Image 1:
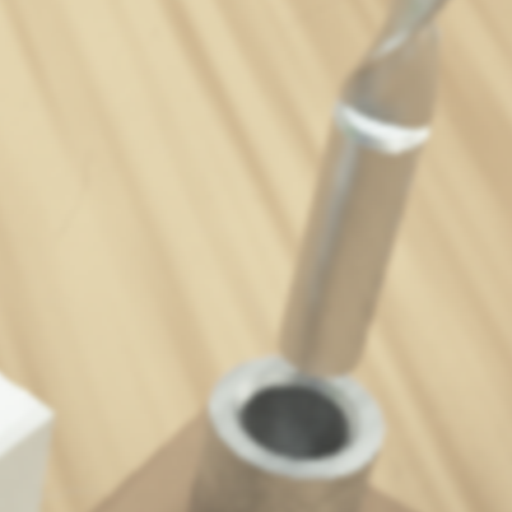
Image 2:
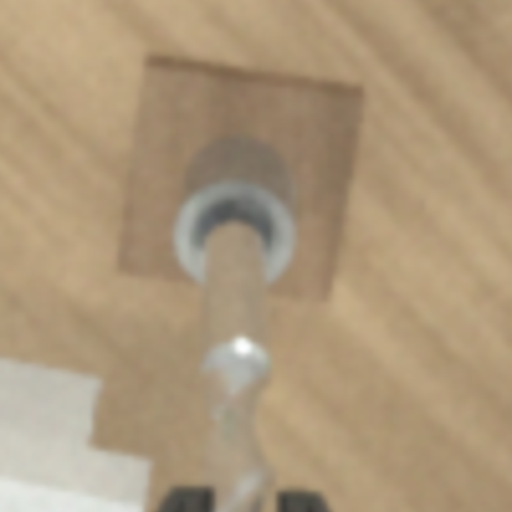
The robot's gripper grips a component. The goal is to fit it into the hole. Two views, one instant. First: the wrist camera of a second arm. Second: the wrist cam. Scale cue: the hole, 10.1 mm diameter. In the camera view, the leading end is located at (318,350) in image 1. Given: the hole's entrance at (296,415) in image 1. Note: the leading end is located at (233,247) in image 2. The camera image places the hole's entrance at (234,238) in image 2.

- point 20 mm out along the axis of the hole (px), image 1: (336,253)
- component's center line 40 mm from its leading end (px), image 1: (407,23)
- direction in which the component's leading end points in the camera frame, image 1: [0.01, 0.66, 0.75]
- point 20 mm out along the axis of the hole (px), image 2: (230,298)
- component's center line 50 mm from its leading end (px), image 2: (240,476)
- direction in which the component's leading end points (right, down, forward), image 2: [-0.06, -0.50, 0.86]
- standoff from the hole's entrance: 7.1 mm
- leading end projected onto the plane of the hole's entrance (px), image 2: (235,227)
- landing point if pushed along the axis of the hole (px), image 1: (304,406)
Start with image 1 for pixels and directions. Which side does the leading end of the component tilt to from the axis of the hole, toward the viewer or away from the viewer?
away
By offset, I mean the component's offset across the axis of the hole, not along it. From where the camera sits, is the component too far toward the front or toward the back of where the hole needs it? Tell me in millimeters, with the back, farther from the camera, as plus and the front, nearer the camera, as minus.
+1.5 mm
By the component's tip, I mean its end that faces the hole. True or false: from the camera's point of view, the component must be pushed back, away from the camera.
False
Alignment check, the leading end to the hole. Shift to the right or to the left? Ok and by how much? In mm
left, 0.5 mm
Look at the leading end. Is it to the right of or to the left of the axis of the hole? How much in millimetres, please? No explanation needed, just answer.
right, 0.5 mm
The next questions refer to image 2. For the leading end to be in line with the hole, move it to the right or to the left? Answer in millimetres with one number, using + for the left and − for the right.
0.0
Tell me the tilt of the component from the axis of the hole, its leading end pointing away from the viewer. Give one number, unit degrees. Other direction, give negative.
-6
